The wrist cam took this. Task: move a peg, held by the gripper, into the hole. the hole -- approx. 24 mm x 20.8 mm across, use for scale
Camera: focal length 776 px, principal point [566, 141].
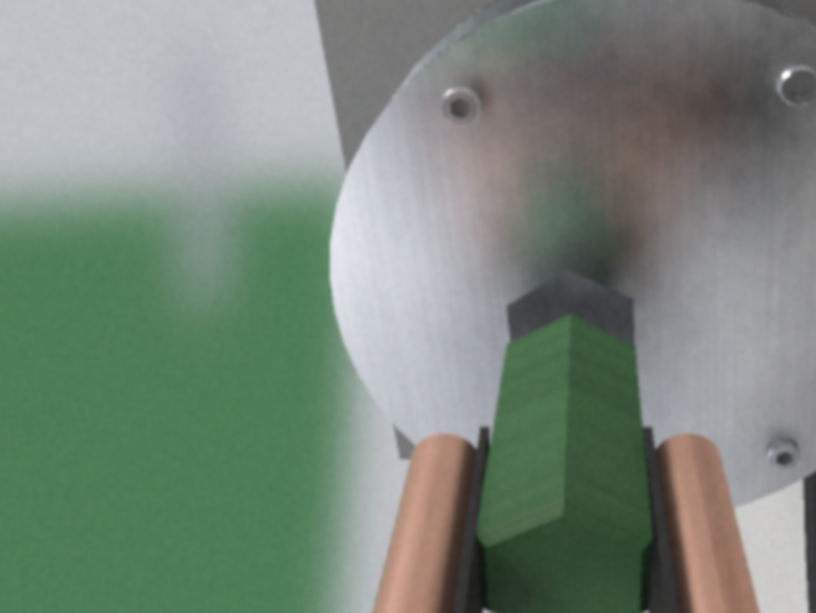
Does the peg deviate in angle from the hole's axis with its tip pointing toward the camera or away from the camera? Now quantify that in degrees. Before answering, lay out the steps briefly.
If it were straight, the peg would be seen about 38° from end-on
It's seen about 38° from end-on
Its tail end leans 38 - 38 = 0°
Answer: 0°
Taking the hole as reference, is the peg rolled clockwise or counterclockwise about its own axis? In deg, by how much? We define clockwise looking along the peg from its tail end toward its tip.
4° clockwise
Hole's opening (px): [572, 333]
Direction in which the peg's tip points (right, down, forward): [0.03, -0.36, 0.93]
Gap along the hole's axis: 11.1 mm
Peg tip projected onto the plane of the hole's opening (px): [571, 327]
